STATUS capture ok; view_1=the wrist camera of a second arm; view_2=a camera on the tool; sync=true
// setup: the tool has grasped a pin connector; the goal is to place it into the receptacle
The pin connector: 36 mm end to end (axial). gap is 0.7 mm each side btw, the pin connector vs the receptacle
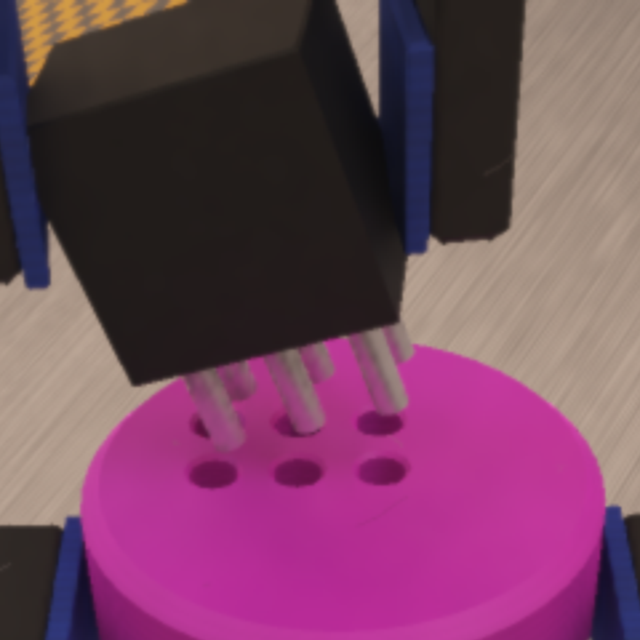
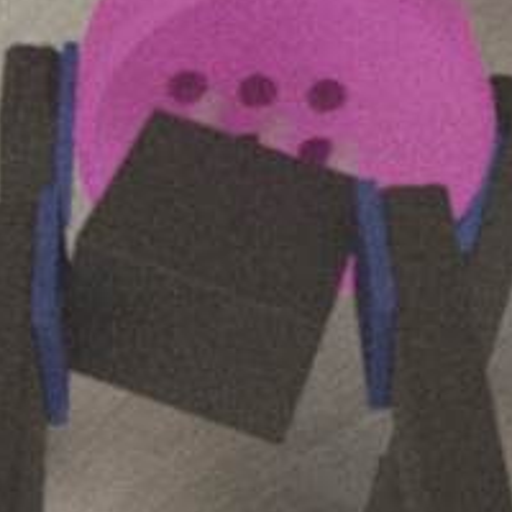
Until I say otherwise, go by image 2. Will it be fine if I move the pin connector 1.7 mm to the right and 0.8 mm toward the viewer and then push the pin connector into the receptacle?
Not yet. That move goes the wrong way. Swing the pin connector's back end 18° to the right and 5° away from the viewer, pivoting on its tip. Twist it 6° anticlockwise, as seen from its back end. Shift the pin connector 1.7 mm to the left and 0.8 mm toward the viewer. Then push it straight in.
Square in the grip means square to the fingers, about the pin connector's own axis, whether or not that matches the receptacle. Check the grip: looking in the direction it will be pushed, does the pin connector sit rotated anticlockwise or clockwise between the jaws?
It sits rotated clockwise between the jaws.
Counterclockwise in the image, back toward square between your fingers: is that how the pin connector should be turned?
Yes
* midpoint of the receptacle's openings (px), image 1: [297, 444]
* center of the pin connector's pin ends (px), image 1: [315, 398]
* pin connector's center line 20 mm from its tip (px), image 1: [237, 214]
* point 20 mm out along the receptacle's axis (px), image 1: [290, 260]
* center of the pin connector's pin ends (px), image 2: [271, 155]
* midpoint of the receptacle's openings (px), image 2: [253, 123]
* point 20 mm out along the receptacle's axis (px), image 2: [264, 228]
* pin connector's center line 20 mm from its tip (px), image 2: [224, 254]
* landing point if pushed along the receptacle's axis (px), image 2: [268, 127]
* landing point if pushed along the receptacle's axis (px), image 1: [316, 446]
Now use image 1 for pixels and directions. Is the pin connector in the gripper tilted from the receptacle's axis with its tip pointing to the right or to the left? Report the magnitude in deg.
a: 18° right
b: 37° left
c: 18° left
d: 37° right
a
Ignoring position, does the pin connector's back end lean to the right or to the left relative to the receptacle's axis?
left
